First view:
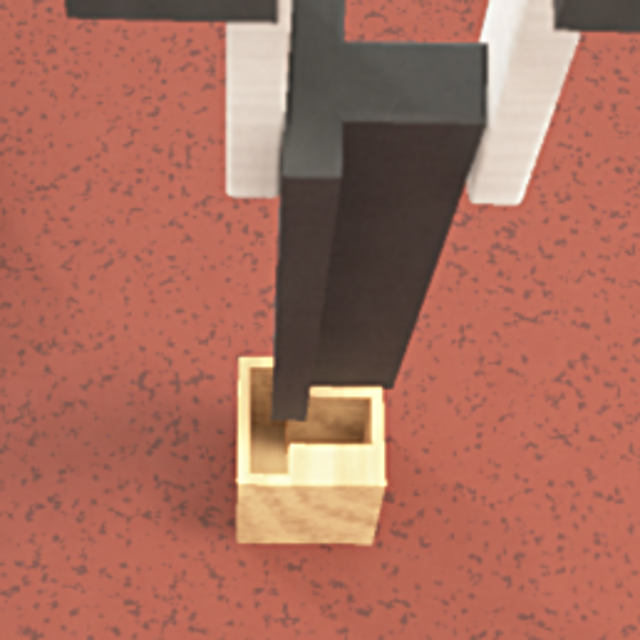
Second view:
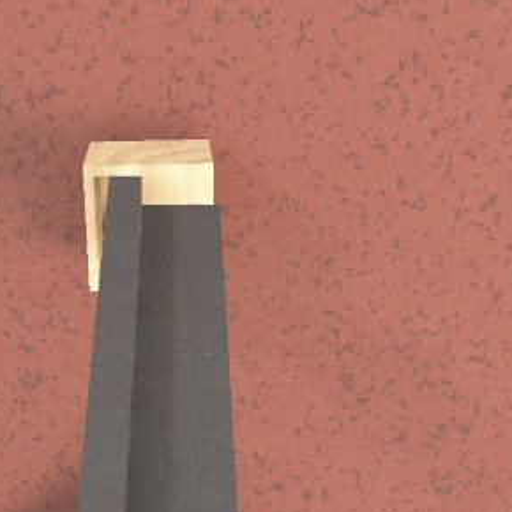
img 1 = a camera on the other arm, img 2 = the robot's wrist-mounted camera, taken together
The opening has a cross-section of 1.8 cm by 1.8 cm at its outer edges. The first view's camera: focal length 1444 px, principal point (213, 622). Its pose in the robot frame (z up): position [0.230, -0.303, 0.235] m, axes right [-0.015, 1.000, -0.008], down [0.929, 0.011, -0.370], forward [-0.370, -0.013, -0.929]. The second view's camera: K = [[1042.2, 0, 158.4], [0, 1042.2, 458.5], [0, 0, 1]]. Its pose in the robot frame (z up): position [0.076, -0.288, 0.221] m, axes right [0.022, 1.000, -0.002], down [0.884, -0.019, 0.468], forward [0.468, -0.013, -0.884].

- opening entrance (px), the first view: (310, 420)
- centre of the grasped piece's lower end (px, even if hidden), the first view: (332, 364)
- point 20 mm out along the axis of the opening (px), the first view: (318, 345)
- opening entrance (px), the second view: (149, 229)
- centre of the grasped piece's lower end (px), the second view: (165, 223)
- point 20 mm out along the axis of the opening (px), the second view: (148, 265)
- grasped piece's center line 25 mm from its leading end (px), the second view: (163, 316)
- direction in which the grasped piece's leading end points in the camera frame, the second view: [0.01, -0.69, 0.72]
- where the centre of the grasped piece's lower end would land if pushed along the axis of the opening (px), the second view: (164, 207)
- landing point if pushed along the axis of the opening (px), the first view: (328, 399)

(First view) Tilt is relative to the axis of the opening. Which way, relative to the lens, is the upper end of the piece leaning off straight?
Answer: Toward the lens

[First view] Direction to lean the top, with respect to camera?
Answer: Away from the camera.

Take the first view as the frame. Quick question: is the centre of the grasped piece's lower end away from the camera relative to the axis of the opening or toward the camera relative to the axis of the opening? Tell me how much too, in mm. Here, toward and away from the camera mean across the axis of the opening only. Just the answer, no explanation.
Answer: 3.9 mm away

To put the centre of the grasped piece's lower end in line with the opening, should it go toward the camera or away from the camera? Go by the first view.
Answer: toward
